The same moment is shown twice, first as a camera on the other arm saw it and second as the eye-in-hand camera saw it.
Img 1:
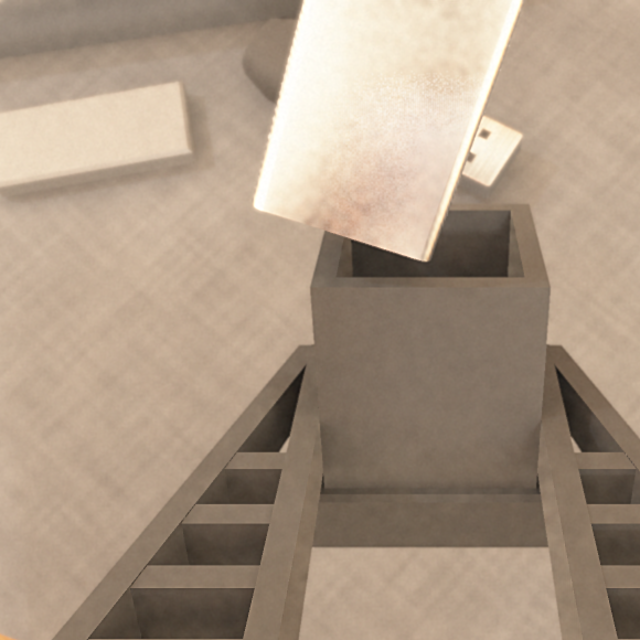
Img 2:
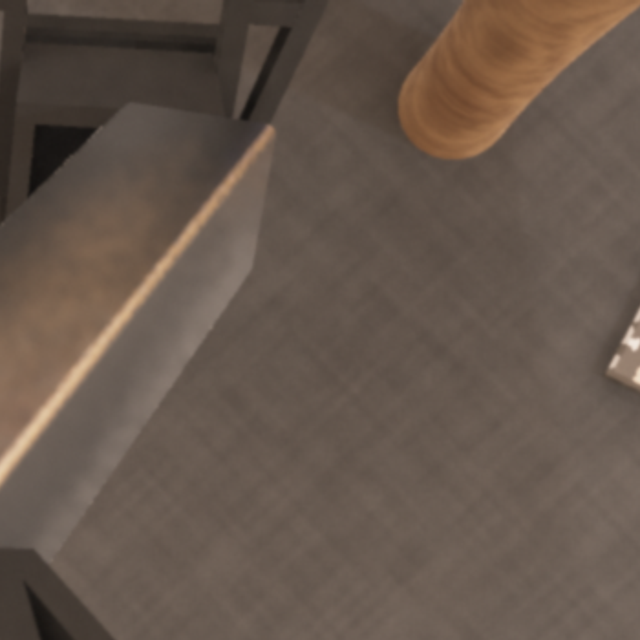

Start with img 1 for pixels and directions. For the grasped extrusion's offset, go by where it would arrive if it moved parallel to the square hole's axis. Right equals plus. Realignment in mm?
7 mm
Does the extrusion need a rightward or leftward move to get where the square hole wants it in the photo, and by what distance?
Rightward, 7 mm
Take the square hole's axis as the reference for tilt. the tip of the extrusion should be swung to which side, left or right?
right
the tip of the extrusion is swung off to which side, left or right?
left
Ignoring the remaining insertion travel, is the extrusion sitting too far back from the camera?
No.
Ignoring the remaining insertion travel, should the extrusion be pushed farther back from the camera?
Yes.
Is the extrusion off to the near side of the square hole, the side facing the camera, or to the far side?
near
